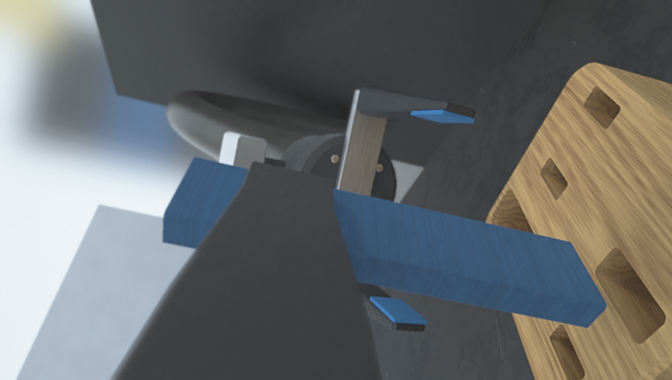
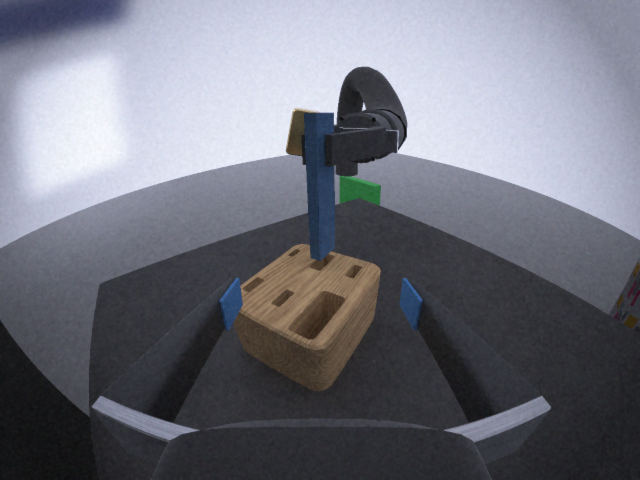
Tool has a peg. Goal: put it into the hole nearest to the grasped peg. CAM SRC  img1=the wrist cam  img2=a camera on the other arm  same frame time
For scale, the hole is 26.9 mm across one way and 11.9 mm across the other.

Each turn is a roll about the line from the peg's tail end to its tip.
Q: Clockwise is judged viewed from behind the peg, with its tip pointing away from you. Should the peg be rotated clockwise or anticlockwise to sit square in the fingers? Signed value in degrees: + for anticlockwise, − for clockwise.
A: 7

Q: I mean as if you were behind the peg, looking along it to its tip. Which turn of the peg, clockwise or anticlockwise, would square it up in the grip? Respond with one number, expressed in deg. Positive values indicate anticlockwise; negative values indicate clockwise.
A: 7

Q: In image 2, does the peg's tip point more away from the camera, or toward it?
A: Away

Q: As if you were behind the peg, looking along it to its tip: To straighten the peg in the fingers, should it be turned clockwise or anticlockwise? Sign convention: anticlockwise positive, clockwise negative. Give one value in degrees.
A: 7

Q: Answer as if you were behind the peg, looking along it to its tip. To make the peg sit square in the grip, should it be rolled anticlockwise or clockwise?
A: Anticlockwise
